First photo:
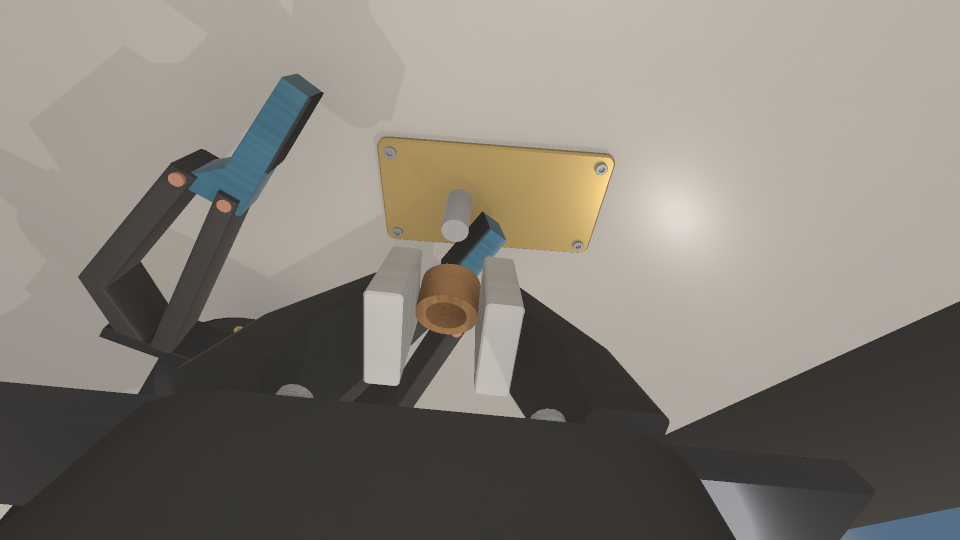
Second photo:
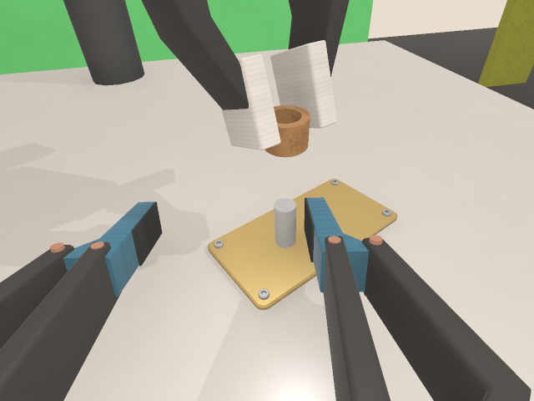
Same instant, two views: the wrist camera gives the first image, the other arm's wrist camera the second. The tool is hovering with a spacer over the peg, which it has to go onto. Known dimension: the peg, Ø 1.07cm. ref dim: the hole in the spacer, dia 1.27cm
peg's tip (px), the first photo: [454, 231]
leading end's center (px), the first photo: [451, 283]
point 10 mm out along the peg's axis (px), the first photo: [452, 246]
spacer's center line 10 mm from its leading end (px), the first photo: [447, 307]
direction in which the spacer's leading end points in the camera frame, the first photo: [0.07, -0.70, 0.71]
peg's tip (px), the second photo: [285, 204]
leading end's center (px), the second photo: [285, 144]
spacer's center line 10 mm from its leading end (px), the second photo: [285, 123]
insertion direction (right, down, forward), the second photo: [0.05, 0.79, 0.61]
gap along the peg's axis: 31.1 mm
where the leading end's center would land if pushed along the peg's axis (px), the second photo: [286, 202]
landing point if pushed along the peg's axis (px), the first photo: [458, 229]

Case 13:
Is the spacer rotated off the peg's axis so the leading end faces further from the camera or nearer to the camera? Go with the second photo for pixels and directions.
further

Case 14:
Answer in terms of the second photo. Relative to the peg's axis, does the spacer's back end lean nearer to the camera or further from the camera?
nearer

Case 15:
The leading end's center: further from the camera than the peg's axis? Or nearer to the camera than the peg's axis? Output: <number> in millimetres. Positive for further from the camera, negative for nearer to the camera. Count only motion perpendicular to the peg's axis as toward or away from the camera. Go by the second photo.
1.8

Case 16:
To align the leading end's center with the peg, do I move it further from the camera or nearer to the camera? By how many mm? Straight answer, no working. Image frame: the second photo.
1.8 mm nearer
